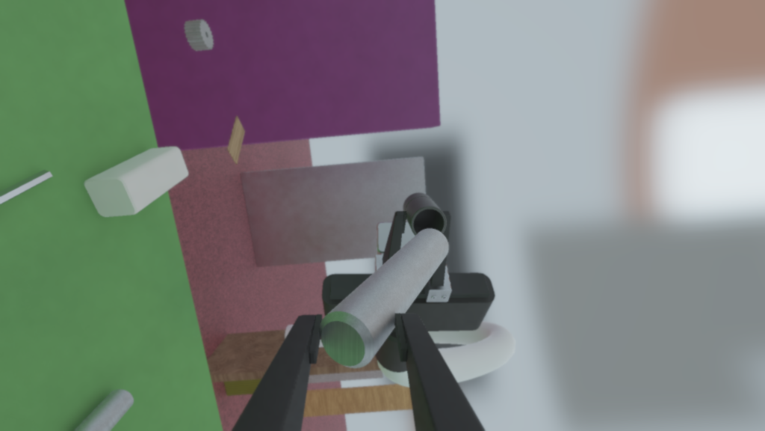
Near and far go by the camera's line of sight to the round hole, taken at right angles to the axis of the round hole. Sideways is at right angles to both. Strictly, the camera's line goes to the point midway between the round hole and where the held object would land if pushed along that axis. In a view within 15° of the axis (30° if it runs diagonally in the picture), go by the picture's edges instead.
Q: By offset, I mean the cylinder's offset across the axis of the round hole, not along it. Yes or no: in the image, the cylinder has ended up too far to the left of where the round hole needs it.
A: Yes
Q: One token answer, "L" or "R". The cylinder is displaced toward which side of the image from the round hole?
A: L
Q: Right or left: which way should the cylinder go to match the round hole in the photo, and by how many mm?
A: Right, 4.4 mm
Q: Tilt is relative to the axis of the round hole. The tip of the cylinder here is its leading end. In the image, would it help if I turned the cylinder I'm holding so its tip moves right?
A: No
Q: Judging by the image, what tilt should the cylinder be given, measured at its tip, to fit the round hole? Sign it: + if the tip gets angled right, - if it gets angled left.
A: -23°
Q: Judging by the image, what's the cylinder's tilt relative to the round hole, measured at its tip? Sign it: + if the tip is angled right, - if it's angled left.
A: 23°
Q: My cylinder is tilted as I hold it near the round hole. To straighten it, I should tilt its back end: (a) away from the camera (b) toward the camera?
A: a
